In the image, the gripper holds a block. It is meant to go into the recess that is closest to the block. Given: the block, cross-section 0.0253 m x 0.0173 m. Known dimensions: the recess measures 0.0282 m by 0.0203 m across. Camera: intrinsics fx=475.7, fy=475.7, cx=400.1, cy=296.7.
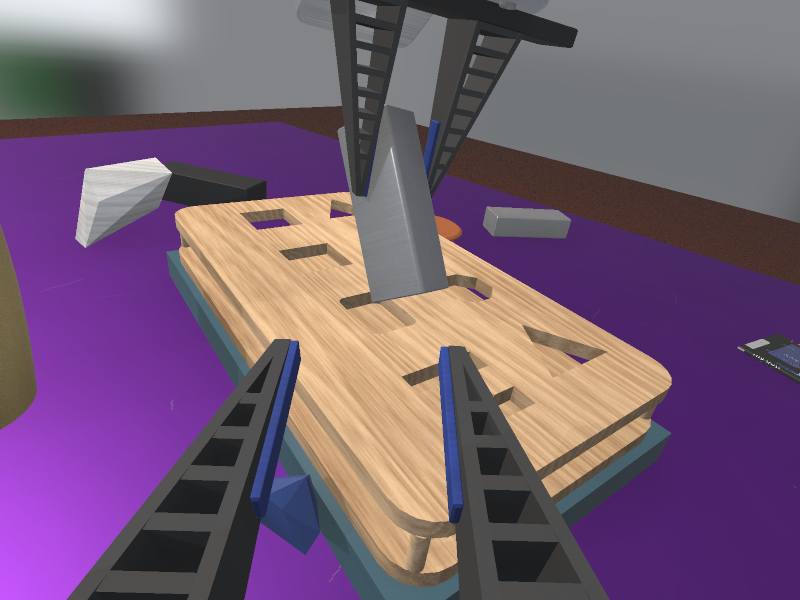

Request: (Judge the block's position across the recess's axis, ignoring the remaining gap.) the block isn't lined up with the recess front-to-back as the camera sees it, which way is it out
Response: forward, toward the camera
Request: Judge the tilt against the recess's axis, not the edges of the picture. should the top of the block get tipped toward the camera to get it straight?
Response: yes
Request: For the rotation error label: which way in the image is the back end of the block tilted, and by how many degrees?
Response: Left, 19°
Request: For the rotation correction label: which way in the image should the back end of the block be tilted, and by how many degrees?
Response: Right, 19°
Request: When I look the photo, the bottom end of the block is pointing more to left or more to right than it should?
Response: right
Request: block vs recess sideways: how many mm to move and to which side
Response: 12 mm, left
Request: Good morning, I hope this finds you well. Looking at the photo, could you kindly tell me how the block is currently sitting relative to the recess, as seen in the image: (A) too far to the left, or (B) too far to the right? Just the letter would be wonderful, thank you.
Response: B
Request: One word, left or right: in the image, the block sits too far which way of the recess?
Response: right
